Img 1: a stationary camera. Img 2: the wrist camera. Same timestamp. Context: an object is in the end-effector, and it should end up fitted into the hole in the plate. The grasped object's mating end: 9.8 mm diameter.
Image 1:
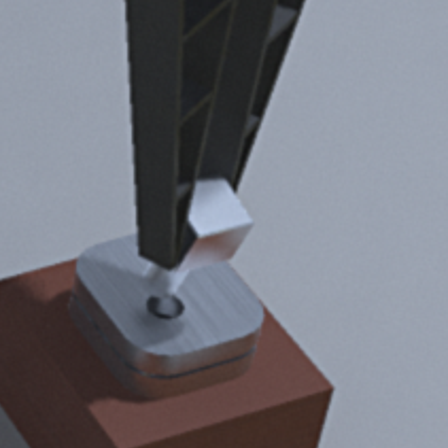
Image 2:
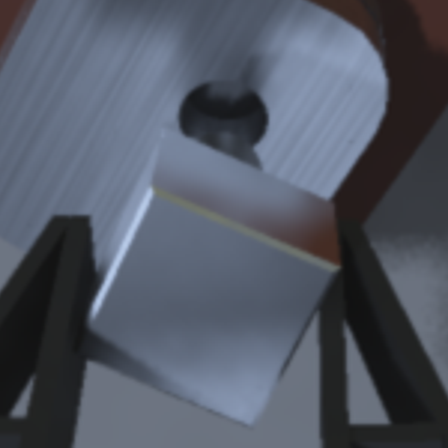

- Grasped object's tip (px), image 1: x=158, y=283
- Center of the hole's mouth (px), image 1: x=165, y=306
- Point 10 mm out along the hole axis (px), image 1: x=170, y=279
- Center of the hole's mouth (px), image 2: x=223, y=118
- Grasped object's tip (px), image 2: x=218, y=174
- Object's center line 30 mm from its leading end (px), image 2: x=206, y=285
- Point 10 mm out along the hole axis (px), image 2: x=219, y=169
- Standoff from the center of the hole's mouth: 6.3 mm
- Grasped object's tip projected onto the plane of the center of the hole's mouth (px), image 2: x=221, y=142
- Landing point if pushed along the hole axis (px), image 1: x=155, y=300
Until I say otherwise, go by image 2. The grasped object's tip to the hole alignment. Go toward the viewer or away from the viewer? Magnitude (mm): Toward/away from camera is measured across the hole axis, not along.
Toward, 3.2 mm
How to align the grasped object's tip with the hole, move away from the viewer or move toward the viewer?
Toward
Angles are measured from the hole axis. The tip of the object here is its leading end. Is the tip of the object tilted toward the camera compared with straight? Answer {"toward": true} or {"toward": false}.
{"toward": false}
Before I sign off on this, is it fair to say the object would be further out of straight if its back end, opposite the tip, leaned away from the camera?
No
